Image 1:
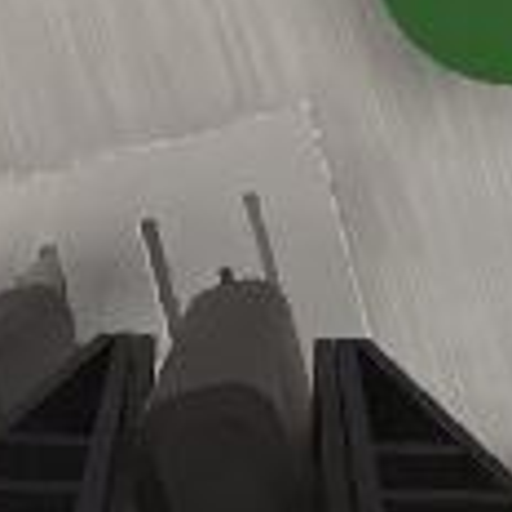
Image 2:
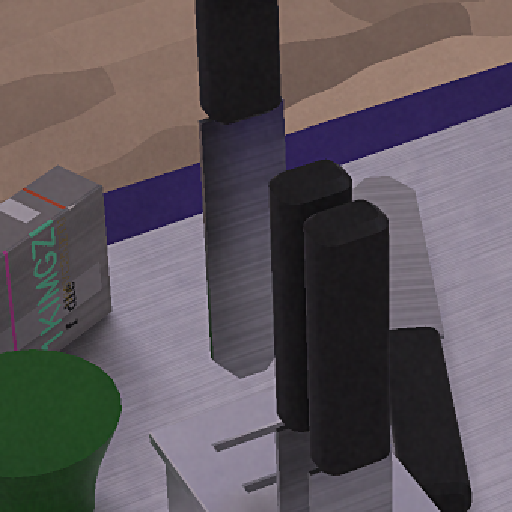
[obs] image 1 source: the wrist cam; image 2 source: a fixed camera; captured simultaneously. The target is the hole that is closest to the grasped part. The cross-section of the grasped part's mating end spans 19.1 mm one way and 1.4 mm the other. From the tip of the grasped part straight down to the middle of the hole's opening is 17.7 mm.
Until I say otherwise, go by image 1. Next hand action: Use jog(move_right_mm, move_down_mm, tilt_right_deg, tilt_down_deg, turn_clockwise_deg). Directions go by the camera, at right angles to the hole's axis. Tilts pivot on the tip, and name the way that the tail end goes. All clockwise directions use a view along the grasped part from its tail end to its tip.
jog(0.1, 0.2, 0, 0, 0)

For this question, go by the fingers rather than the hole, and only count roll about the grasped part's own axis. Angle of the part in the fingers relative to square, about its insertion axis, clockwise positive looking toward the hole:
-16°

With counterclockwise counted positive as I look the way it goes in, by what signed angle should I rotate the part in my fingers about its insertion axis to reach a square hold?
-16°

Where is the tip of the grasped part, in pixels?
(262, 273)

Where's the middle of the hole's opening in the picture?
(265, 260)

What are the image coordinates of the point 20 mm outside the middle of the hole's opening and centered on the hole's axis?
(262, 276)

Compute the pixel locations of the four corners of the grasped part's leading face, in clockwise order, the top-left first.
(254, 251), (258, 250), (270, 295), (265, 296)

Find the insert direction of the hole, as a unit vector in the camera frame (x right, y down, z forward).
[0.03, 0.02, 1.00]

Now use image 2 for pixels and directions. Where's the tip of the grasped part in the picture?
(252, 373)

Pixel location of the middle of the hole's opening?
(255, 433)

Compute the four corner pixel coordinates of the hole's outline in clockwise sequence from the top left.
(213, 444), (292, 416), (297, 422), (217, 450)

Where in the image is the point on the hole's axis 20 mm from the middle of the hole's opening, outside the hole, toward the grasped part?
(252, 365)

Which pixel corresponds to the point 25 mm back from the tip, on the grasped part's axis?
(248, 285)

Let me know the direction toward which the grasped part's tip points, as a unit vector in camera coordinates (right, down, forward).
[-0.04, 0.82, 0.57]

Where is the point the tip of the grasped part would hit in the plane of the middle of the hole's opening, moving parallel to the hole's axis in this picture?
(254, 433)

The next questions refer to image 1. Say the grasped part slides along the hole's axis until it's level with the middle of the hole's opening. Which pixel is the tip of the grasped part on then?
(265, 258)
